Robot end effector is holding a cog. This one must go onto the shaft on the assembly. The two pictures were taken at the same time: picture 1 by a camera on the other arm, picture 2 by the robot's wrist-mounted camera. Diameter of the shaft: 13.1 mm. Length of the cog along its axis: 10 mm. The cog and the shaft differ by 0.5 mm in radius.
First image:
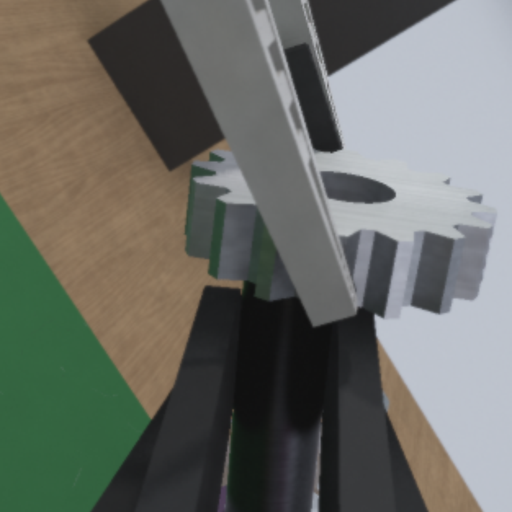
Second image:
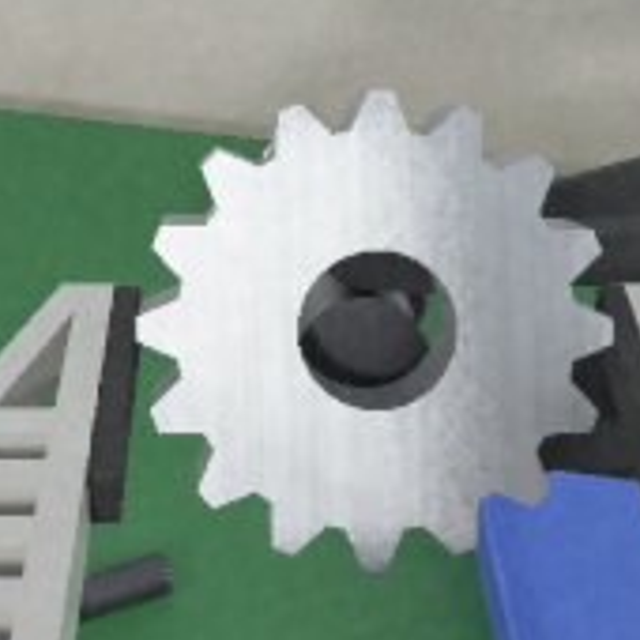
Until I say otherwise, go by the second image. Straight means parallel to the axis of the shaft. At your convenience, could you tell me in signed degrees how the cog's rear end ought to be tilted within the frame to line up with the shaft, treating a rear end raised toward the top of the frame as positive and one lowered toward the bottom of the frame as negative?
-2.8°
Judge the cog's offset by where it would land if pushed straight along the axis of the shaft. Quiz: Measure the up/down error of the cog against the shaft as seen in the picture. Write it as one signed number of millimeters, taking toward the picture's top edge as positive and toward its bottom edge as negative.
+5.7 mm
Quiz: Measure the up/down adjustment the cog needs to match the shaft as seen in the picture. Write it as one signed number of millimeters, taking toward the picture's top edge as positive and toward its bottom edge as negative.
-5.7 mm
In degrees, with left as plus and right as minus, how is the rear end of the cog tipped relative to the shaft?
-2.3°
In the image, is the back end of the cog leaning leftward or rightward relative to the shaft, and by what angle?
Rightward, 2.3°
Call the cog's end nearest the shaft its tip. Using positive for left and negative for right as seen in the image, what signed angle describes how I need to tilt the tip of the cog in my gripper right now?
-2.3°
